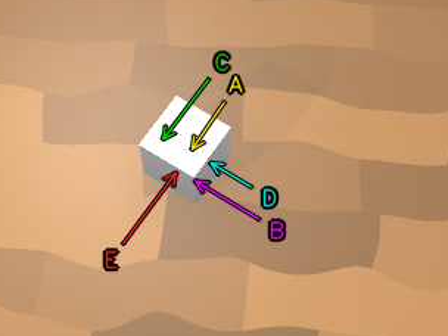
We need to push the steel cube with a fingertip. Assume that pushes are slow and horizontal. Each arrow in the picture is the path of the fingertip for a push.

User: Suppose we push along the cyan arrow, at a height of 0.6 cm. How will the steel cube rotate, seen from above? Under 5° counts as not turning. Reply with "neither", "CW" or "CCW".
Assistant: CCW
